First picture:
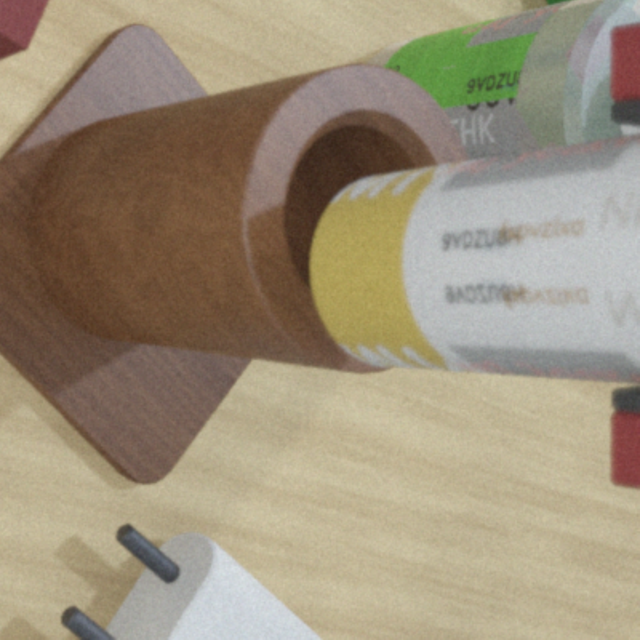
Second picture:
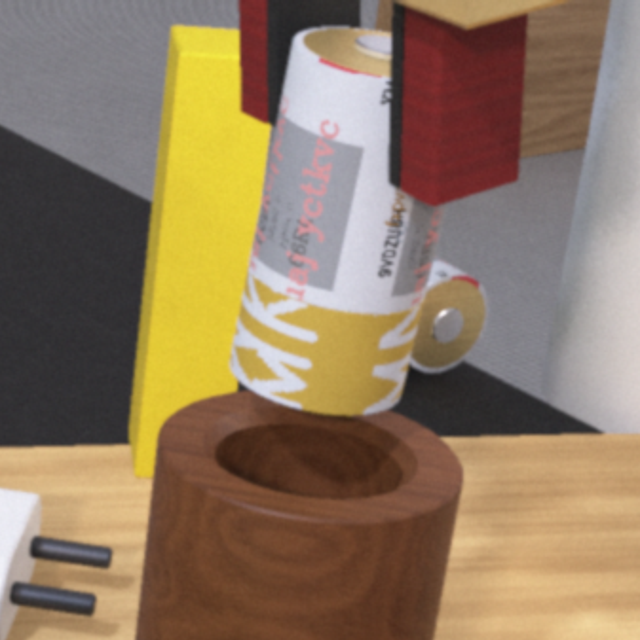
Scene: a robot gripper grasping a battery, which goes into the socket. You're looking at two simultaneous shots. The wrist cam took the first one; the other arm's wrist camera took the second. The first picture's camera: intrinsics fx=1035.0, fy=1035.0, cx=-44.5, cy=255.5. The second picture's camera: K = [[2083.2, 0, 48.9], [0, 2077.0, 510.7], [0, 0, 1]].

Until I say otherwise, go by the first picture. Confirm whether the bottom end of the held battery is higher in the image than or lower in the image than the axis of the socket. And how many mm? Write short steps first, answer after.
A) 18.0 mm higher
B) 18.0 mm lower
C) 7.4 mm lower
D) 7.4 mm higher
Tip at [385, 271], socket at [369, 218]
Gap along the axis ≈ 7.8 mm
Pushed straight in, it lands at [343, 270]
Its miss has a component of 51.4 px toward the bottom of the picture
Scale that way ≈ 6.93 px/mm
Offset = 51.4 / 6.93 = 7.4 mm
Answer: C
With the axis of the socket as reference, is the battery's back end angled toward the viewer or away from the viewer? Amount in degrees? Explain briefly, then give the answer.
Tip at [385, 271]
30 mm back along its center line: [590, 261]
If it were straight, that would be at [598, 274]
The difference has a component of 8.0 px toward the viewer
At about 6.11 px/mm, that's 8.0 / 6.11 = 1.3 mm
Its back end leans asin(1.3 / 30) = 2° that way, so its tip points away from the viewer
Answer: Toward, 2°
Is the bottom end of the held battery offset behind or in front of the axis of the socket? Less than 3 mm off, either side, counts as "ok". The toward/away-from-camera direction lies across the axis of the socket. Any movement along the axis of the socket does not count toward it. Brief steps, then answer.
The first picture: tip at [385, 271], socket at [369, 218]
The second picture: tip at [314, 378], socket at [310, 450]
Let g be the gap along the axis, d the offset away from the first picture's camera, and s the offset downward in the first picture
s ≈ 7.4 mm
In the first picture it looks 1.8 mm out along the axis: 0.71 g + 0.7 d - 0.02 s = 1.8
In the second picture it looks 10.8 mm out along the axis: 0.91 g - 0.27 d + 0.31 s = 10.8
Solving: g = 7.8 mm, d = -5.1 mm
Answer: In front
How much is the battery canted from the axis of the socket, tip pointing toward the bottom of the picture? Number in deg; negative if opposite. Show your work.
Tip at [385, 271]
30 mm back along its center line: [590, 261]
If it were straight, that would be at [598, 274]
The difference has a component of 13.5 px toward the top of the picture
At about 9.12 px/mm, that's 13.5 / 9.12 = 1.5 mm
Its back end leans asin(1.5 / 30) = 3° that way, so its tip points toward the bottom of the picture
Answer: 3
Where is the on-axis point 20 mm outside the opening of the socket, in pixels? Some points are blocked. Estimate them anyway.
[489, 213]
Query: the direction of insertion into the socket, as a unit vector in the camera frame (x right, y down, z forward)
[-0.40, 0.00, 0.92]
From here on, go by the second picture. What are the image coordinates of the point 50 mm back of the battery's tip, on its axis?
[386, 53]
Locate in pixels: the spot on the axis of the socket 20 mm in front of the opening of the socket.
[328, 325]
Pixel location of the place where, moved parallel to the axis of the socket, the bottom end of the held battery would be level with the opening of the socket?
[307, 425]
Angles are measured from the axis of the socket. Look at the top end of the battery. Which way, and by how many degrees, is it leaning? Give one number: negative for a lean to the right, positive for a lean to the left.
-4°
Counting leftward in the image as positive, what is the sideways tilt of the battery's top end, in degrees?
-4°
